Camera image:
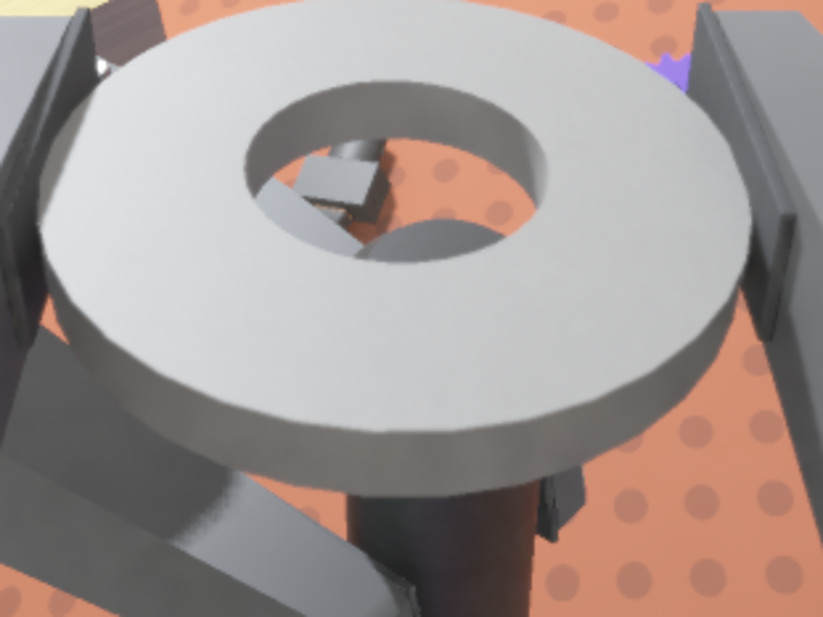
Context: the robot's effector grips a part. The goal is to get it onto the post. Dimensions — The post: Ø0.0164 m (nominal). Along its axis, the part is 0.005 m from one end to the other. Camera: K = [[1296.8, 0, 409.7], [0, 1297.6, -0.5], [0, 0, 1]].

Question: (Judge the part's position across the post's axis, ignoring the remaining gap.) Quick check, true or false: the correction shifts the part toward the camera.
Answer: False
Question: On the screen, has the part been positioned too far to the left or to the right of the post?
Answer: It has been positioned too far to the left.
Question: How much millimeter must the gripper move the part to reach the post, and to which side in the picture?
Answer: 3.6 mm to the right
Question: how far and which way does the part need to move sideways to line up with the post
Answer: 3.6 mm right
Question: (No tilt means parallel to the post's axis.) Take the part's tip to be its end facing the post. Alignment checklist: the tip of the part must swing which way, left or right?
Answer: right
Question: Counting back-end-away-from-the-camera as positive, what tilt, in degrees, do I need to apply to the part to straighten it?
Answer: -2 degrees
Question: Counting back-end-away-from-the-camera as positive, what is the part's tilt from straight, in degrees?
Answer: 2 degrees
